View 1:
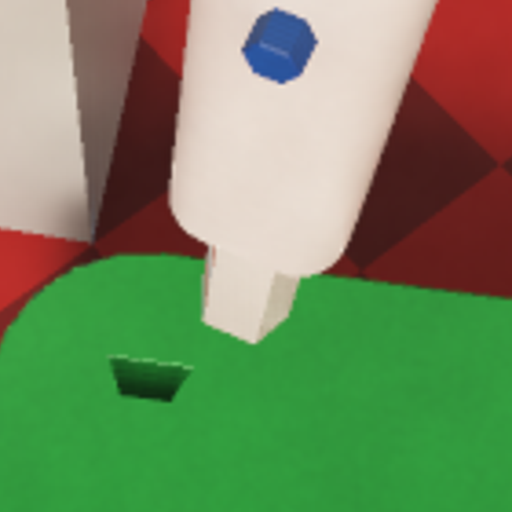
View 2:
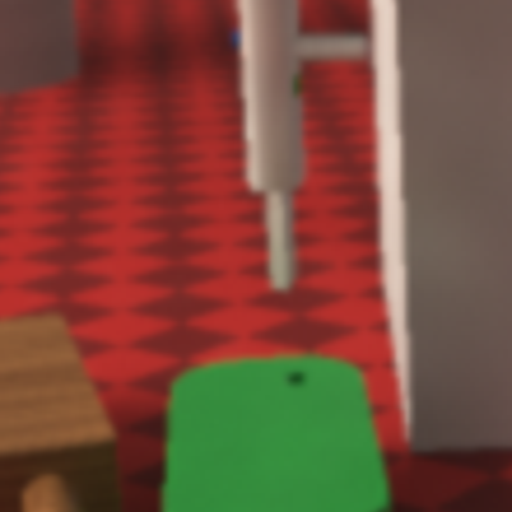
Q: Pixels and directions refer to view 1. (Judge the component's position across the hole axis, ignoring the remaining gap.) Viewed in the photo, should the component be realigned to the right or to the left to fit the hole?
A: Left

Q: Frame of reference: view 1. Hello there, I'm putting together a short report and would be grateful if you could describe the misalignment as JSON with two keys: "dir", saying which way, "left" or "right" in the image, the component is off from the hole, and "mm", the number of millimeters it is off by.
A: {"dir": "right", "mm": 5.3}

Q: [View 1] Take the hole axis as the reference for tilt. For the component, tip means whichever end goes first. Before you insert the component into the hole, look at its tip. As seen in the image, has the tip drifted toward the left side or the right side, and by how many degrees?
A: The left side, 3 degrees

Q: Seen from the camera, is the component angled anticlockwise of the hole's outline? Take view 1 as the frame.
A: No

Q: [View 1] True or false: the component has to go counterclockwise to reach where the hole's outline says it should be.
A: True.

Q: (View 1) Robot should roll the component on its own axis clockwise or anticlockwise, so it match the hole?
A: anticlockwise

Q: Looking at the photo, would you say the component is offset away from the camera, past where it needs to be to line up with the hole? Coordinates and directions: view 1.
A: No
